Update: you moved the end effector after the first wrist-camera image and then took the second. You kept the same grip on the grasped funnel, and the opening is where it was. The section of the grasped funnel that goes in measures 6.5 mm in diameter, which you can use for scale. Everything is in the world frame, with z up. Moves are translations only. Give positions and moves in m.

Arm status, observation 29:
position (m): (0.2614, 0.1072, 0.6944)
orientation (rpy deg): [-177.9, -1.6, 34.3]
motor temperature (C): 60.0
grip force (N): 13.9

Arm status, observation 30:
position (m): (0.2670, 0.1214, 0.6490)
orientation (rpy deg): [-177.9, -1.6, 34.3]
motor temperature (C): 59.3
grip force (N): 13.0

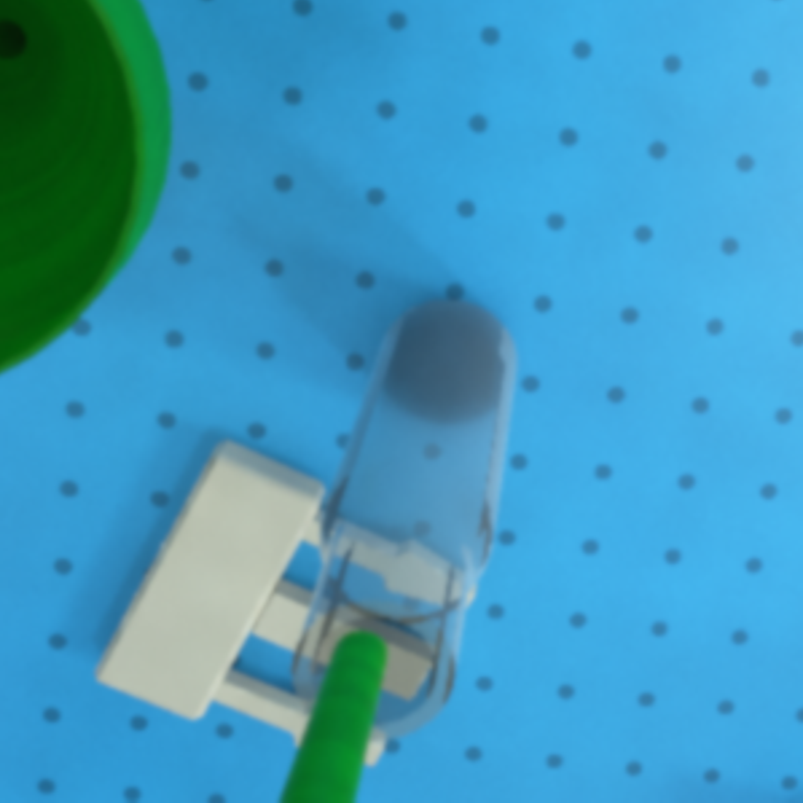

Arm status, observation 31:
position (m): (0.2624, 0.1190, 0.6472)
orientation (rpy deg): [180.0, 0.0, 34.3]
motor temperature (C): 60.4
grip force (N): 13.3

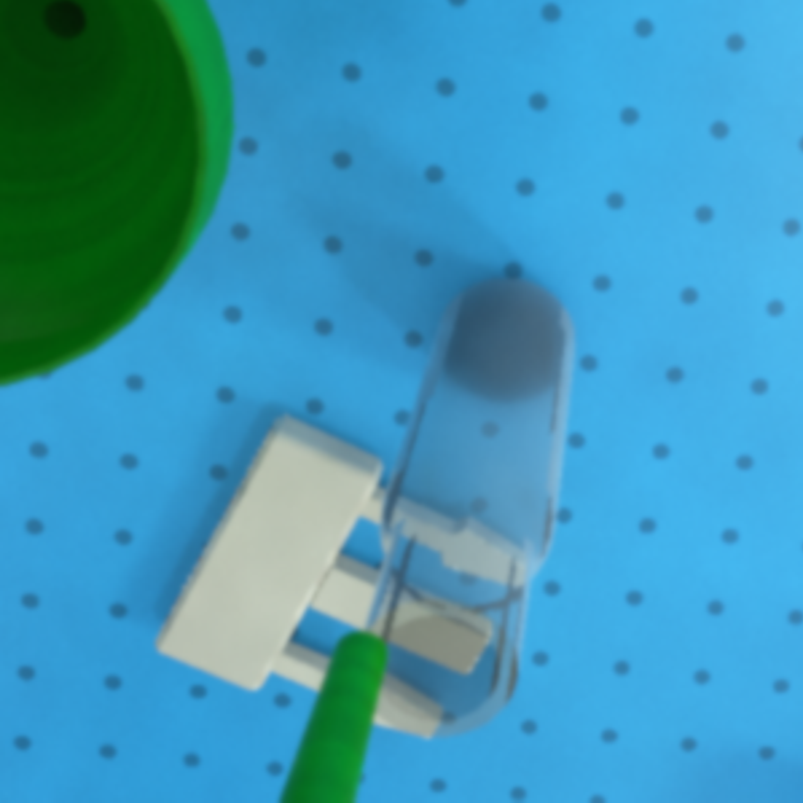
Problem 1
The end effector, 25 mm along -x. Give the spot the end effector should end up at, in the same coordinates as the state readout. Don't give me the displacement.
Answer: (0.2374, 0.1190, 0.6472)

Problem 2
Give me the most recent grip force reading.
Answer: 13.3 N
